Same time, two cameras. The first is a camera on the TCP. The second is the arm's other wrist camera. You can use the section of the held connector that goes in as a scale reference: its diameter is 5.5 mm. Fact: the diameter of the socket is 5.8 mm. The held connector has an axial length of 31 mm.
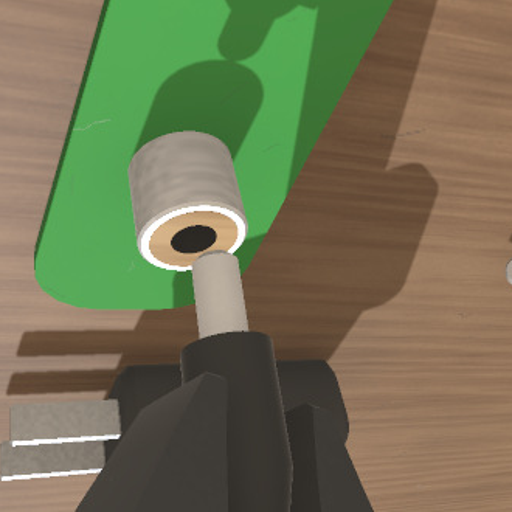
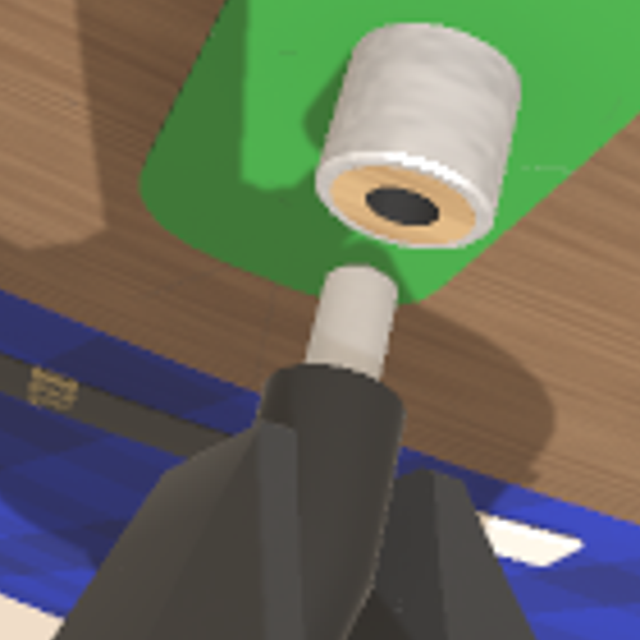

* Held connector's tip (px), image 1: [213, 257]
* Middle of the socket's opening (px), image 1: [193, 239]
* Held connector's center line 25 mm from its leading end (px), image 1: [244, 484]
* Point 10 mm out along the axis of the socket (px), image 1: [207, 308]
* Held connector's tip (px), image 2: [363, 279]
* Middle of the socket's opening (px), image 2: [402, 206]
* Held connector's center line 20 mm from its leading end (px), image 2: [308, 515]
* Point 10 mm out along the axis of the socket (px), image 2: [371, 325]
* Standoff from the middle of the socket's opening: 5.2 mm
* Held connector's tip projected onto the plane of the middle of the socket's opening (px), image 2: [379, 220]
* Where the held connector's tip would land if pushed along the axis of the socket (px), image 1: [206, 222]
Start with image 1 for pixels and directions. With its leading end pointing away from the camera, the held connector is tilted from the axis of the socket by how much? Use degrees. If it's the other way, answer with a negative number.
-9.8
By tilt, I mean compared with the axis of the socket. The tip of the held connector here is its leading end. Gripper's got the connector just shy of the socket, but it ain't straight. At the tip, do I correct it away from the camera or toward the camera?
Away
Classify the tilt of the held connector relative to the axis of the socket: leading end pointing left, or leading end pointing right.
Right
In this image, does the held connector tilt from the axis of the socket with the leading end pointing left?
No
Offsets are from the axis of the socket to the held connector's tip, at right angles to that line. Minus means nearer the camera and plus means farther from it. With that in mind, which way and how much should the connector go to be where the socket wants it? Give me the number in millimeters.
+2.9 mm
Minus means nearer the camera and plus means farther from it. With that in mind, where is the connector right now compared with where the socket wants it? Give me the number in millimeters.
-2.9 mm
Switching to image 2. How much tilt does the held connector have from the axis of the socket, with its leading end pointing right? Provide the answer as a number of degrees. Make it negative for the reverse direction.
-1.8
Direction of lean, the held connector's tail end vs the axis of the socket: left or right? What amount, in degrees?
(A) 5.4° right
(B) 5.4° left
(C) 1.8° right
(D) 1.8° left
C
